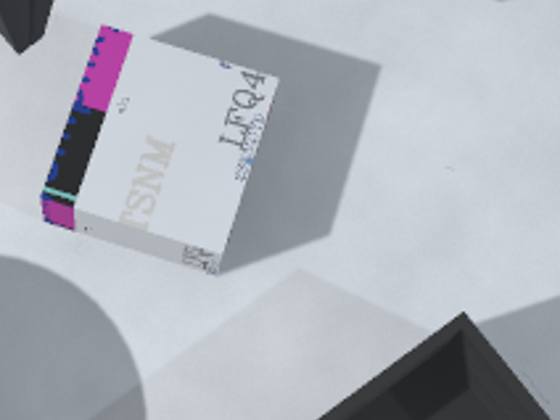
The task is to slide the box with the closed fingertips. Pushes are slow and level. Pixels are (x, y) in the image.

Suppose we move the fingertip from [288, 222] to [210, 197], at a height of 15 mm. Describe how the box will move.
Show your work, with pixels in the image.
In the image, it goes mostly left.
The center of mass is at [159, 151].
The push's line passes below the center of mass.
Pushing left, below the center of mass, turns it clockwise.
Answer: It slides, and turns clockwise by about 10° (seen from above).
